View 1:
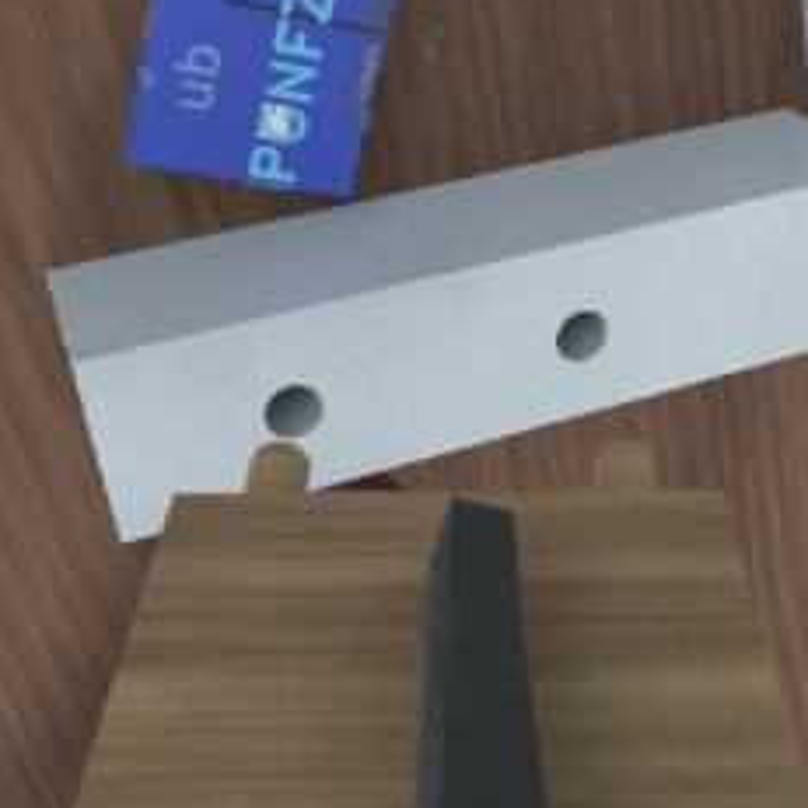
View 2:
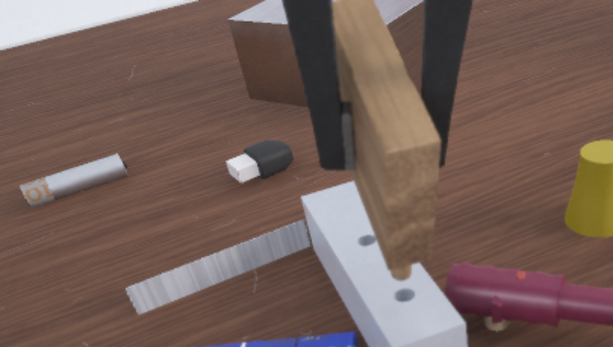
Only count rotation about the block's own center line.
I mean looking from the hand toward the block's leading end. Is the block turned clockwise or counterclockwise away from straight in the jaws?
counterclockwise

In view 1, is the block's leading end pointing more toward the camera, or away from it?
away
